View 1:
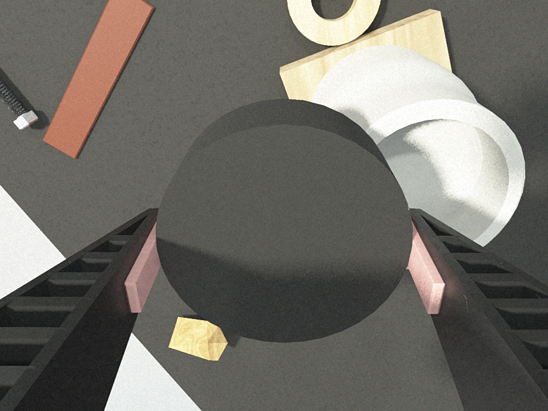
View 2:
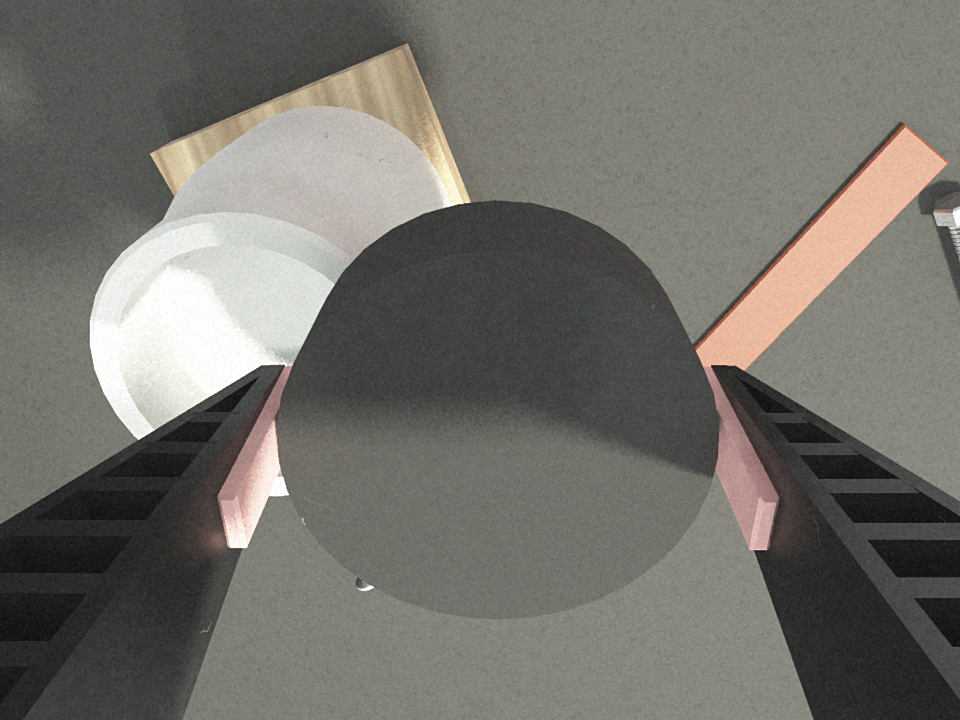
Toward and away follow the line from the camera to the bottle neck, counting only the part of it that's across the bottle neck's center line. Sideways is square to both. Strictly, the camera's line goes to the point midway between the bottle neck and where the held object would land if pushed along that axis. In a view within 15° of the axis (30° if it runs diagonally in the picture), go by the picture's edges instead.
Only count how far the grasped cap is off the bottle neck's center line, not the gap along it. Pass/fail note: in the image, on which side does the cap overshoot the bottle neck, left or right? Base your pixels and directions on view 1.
Left
